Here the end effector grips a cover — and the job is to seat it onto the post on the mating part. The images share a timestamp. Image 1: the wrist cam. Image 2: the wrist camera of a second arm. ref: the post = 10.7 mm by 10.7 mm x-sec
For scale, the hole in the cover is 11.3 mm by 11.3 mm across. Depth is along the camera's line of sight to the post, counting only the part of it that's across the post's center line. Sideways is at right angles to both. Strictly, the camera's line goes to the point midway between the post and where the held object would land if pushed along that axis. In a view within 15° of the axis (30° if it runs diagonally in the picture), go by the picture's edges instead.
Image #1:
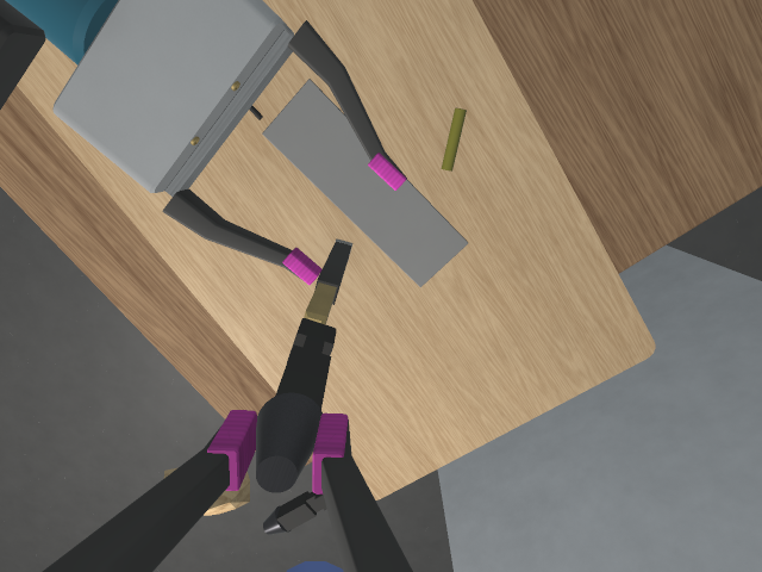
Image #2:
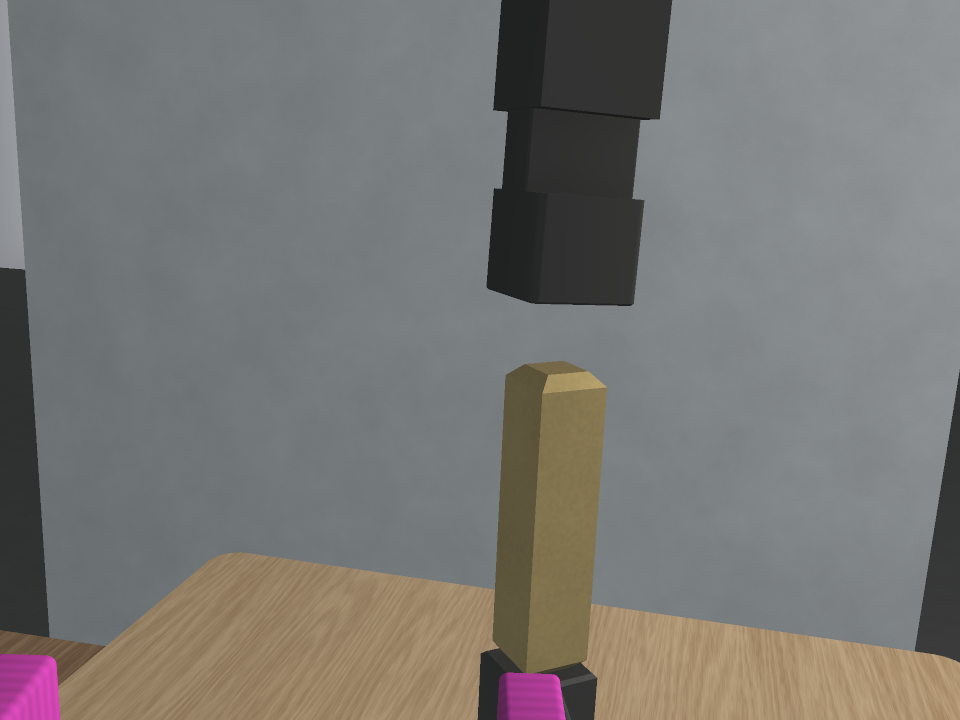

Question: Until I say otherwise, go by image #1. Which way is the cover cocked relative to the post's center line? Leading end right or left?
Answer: Left

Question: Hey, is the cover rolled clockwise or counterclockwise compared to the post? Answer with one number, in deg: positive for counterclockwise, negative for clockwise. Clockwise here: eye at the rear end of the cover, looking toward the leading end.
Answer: -5

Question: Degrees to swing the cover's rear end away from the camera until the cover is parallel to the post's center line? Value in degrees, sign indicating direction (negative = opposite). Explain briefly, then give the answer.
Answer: If it were straight, the cover would be seen about 27° from end-on
It's seen about 30° from end-on
Its rear end leans 30 - 27 = 3° away from the camera, so its leading end points towards the camera
Answer: -3

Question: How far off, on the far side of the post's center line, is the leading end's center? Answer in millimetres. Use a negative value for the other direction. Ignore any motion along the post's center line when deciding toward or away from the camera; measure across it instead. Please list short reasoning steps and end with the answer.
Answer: Image #1: leading end at (314,337), post at (313,325)
Image #2: leading end at (557,297), post at (556,367)
Let g be the gap along the axis, d the offset away from image #1's camera, and s the offset to the right in image #1
s ≈ 2.6 mm
In image #1 it looks 5.0 mm out along the axis: 0.43 g + 0.9 d - 0.01 s = 5.0
In image #2 it looks 10.2 mm out along the axis: 0.97 g + 0.11 d + 0.21 s = 10.2
Solving: g = 9.9 mm, d = 0.9 mm
Answer: 0.9

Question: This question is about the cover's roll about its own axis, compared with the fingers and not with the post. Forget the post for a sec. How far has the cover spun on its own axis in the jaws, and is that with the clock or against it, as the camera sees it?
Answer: 18 degrees with the clock

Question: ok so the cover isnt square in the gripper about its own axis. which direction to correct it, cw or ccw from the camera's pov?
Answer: ccw
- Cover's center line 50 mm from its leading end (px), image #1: (295,407)
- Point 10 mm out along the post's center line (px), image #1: (309,334)
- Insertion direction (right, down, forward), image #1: [0.01, -0.30, 0.95]
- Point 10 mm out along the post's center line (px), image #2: (560,298)
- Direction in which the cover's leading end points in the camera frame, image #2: [-0.07, 0.98, 0.18]
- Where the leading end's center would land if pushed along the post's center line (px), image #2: (553,363)
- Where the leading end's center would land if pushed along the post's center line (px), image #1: (317,328)

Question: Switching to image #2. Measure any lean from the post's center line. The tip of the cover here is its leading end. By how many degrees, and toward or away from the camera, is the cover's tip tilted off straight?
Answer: 3 degrees, toward the camera.

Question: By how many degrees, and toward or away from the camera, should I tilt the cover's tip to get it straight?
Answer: 3 degrees, away from the camera.

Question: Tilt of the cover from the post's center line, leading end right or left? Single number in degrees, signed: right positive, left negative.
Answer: -2

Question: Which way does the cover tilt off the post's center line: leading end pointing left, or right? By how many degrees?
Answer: Left, 2 degrees

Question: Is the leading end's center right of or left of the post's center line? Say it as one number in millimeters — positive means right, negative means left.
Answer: -0.4

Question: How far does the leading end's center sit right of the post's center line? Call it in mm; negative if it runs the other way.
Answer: -0.4
